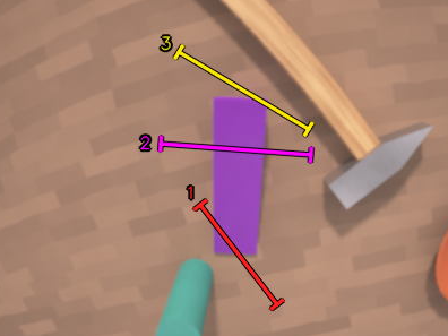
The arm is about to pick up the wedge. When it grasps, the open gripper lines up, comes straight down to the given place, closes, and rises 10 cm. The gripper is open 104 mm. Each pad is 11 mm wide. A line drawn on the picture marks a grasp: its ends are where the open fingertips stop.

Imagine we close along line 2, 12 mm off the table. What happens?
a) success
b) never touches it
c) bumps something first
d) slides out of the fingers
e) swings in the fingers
a
